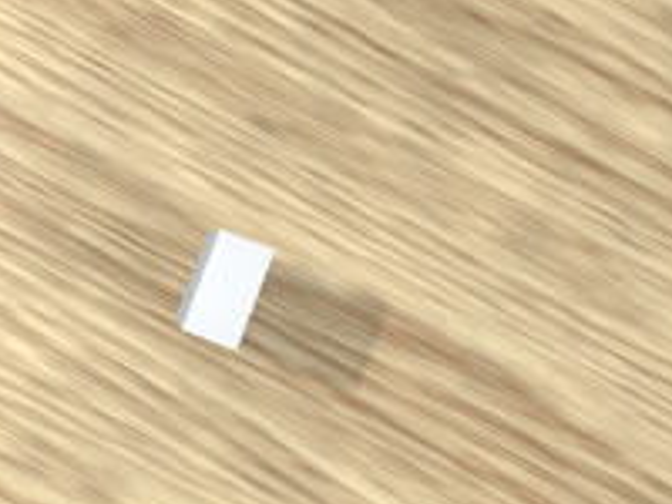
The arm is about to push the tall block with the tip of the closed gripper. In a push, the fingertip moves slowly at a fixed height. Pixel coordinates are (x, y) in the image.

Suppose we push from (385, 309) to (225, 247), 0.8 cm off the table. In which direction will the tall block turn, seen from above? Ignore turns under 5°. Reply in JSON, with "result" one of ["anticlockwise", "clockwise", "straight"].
{"result": "anticlockwise"}
